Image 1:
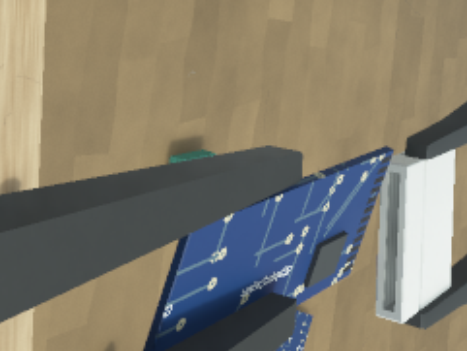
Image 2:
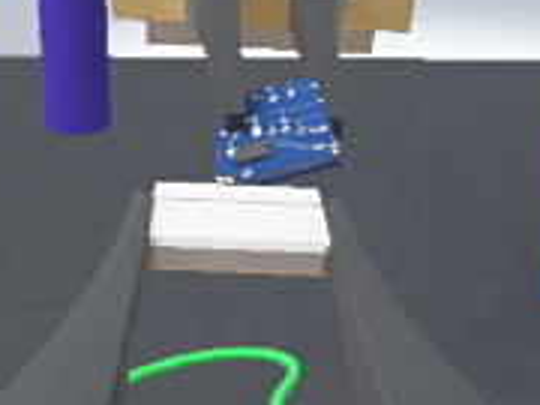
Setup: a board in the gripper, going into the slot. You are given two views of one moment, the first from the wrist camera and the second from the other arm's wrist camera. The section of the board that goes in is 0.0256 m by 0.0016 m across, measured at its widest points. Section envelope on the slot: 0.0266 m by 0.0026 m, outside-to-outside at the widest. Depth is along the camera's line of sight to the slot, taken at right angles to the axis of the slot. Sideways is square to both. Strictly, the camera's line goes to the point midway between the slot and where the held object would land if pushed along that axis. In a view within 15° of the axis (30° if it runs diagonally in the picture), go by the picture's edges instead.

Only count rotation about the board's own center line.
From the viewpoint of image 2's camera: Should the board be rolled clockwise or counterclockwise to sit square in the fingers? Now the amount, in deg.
Clockwise, 18 degrees
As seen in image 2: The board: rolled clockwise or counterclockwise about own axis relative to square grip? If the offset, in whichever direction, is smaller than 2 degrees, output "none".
Counterclockwise
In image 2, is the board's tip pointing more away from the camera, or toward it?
Toward
